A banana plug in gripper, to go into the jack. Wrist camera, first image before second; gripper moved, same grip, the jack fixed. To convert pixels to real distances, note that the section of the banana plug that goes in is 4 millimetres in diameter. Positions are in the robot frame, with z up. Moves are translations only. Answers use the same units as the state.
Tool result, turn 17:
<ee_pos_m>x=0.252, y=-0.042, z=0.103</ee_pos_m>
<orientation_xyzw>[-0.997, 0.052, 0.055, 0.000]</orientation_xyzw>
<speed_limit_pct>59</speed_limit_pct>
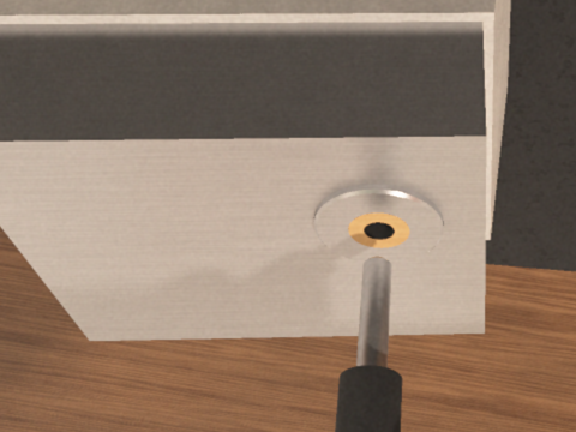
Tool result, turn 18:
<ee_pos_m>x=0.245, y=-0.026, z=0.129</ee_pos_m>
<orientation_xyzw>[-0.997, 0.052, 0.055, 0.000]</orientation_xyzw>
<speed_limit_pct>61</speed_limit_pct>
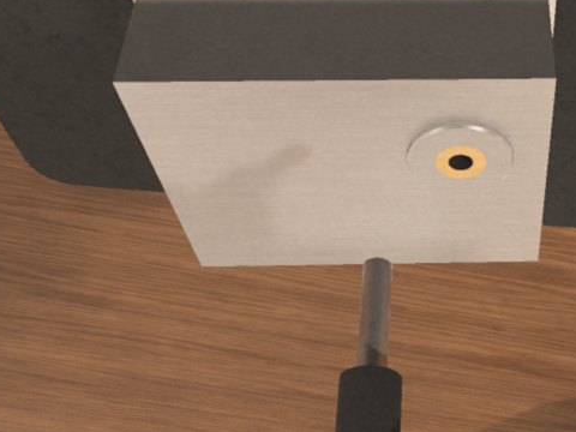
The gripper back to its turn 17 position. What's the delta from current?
x=0.007, y=-0.016, z=-0.026
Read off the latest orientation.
[-0.997, 0.052, 0.055, 0.000]
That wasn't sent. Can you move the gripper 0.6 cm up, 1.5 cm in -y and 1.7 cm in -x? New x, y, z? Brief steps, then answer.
Now at x=0.245, y=-0.026, z=0.129
Move by x=-0.017, y=-0.015, z=0.006
x: 0.245 - 0.017 = 0.228
y: -0.026 - 0.015 = -0.041
z: 0.129 + 0.006 = 0.135
Answer: x=0.228, y=-0.041, z=0.135
